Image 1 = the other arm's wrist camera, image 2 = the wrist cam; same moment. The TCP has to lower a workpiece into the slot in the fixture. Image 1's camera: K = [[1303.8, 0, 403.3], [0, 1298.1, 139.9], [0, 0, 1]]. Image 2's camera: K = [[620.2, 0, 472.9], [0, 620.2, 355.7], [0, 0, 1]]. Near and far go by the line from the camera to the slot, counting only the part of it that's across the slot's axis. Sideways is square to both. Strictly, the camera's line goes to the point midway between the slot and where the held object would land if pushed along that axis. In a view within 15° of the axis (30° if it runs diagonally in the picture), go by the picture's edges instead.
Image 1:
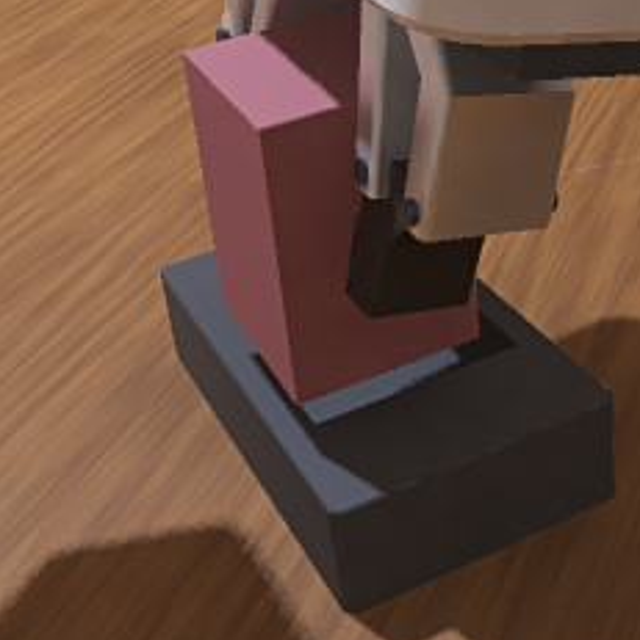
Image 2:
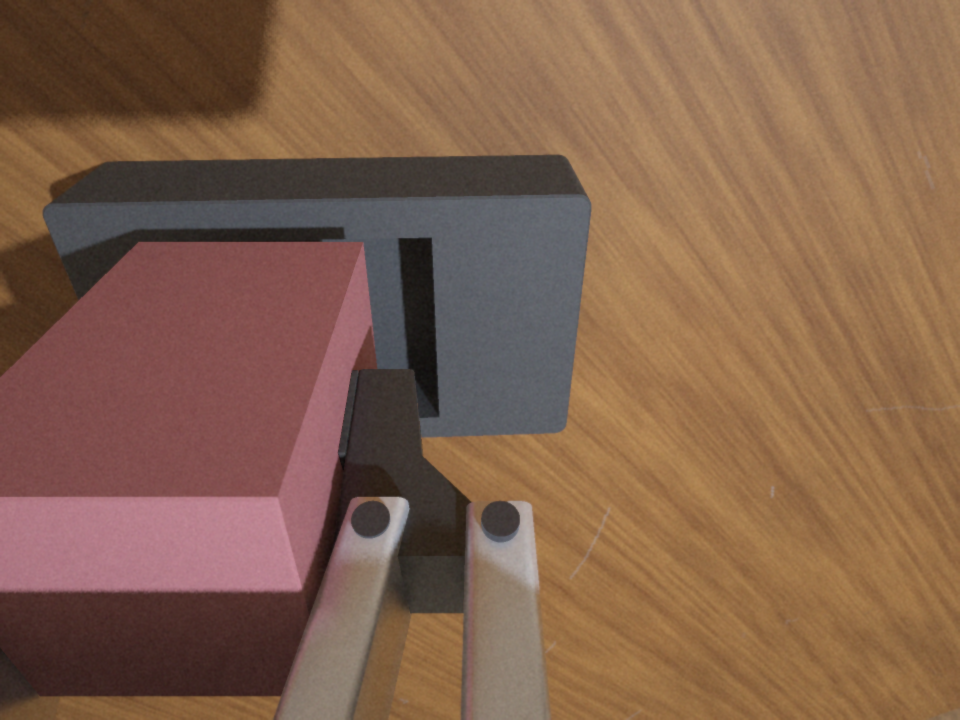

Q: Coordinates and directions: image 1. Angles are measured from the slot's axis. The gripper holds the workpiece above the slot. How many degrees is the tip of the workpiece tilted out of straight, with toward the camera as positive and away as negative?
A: -3°

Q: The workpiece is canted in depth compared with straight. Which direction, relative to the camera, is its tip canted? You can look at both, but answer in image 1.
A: Away from the camera

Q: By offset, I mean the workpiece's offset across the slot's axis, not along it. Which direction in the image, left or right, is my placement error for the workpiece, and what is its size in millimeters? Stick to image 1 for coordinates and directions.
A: Left, 4.1 mm

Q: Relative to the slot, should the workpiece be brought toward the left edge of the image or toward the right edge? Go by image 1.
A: It should be brought toward the right edge.

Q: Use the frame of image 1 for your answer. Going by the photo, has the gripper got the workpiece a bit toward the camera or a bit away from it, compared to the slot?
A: A bit toward the camera, 9.8 mm.
